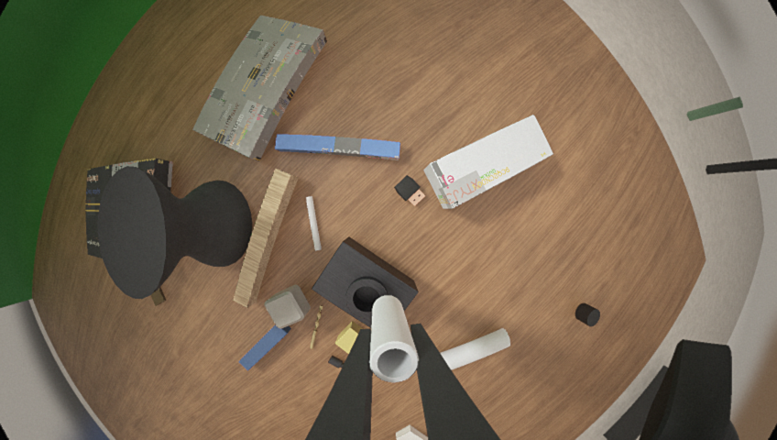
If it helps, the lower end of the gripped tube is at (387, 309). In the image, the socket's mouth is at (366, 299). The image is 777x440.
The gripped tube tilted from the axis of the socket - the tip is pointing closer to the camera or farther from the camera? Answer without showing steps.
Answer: Farther
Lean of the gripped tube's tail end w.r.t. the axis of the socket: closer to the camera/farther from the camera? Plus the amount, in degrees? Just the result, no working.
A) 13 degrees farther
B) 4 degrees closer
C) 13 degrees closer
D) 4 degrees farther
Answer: B
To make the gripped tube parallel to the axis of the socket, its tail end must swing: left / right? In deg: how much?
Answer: 1 degree left
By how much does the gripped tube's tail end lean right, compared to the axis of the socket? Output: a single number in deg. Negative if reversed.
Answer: +1
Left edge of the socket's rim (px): (352, 297)
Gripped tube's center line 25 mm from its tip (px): (389, 320)
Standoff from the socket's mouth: 20 mm
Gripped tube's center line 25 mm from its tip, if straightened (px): (387, 323)
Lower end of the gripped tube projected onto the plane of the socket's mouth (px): (387, 300)
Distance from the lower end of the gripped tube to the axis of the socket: 17 mm
